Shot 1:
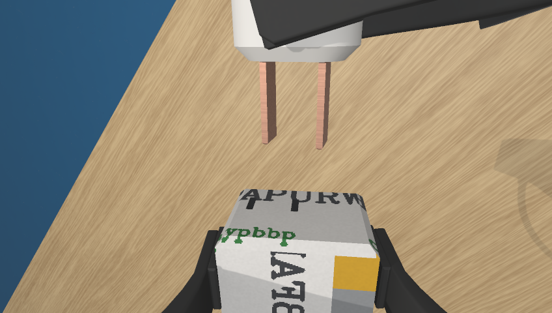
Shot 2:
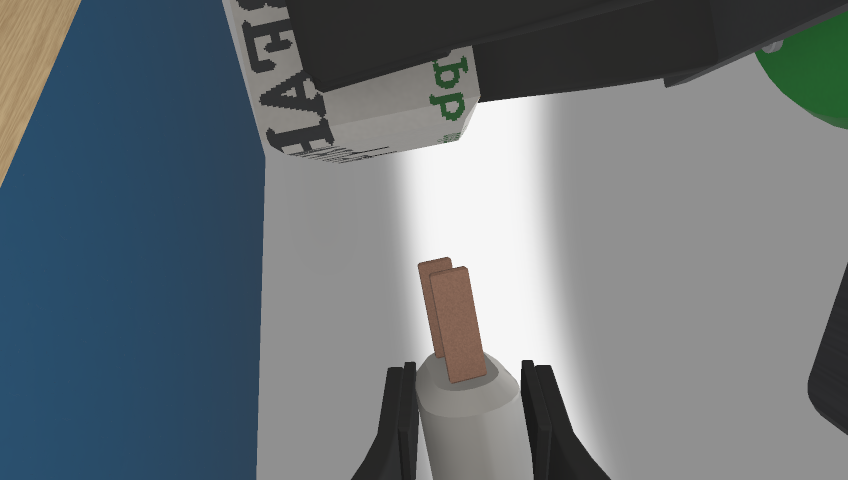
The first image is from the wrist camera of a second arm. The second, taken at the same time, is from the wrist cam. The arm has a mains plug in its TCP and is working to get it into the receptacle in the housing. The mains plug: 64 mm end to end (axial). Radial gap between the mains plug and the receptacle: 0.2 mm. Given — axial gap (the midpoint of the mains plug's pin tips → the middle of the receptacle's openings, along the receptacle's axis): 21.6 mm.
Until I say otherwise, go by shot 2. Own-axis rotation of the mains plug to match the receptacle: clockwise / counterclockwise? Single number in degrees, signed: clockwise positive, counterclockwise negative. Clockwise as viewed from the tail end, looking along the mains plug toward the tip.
-12
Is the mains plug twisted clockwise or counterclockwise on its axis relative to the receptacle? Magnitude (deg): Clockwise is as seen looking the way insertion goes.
Clockwise, 12 degrees
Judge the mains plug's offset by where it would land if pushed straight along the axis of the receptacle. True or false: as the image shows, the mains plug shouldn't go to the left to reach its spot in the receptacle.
False
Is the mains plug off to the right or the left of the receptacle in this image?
The right
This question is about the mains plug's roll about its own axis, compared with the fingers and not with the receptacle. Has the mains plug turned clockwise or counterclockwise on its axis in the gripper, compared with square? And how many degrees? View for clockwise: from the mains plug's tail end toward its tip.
Clockwise, 12 degrees
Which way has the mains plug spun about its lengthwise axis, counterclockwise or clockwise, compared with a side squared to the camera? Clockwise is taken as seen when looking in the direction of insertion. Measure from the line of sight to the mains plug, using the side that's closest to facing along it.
Clockwise
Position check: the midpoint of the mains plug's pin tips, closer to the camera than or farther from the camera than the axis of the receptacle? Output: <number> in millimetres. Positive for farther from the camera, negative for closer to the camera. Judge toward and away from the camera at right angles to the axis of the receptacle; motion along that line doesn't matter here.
-7.4
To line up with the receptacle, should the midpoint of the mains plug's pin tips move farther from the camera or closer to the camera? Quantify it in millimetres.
Farther, 7.4 mm
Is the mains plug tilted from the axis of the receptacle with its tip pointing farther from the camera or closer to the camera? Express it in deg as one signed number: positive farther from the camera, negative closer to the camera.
0
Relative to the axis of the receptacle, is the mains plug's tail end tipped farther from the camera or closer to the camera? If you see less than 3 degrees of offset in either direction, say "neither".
neither
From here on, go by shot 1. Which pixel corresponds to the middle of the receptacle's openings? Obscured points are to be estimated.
x=273, y=204
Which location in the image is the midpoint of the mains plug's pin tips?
x=294, y=143
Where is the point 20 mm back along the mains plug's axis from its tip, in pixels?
x=295, y=53
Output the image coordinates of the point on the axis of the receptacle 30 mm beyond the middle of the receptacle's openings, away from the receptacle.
x=270, y=100
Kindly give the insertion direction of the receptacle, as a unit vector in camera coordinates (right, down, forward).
[0.02, 0.93, 0.37]
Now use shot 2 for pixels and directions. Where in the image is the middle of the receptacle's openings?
x=375, y=152
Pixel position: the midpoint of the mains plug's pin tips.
x=440, y=264
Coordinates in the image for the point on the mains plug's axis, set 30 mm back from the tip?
x=470, y=423
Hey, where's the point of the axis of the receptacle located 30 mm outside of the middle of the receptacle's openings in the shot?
x=406, y=308
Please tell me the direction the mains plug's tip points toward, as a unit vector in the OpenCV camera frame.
[-0.19, -0.98, -0.11]
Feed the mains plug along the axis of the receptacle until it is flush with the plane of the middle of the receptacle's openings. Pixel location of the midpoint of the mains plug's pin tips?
x=416, y=141
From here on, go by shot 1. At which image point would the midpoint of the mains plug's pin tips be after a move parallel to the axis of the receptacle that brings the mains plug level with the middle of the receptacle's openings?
x=294, y=221
